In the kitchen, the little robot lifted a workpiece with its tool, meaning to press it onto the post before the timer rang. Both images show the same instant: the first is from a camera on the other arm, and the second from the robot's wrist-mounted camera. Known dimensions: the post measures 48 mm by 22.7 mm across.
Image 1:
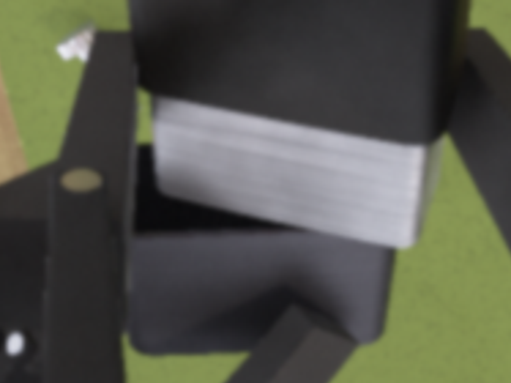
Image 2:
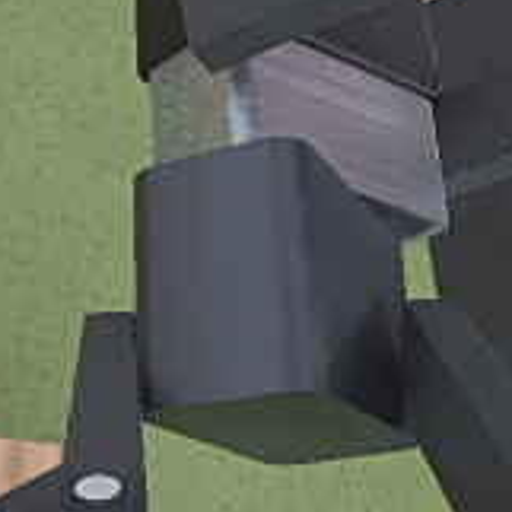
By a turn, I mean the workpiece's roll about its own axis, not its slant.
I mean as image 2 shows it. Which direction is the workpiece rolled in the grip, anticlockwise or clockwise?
Anticlockwise
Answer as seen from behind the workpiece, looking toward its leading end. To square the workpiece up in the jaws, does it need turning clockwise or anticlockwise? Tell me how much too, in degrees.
Clockwise, 30°
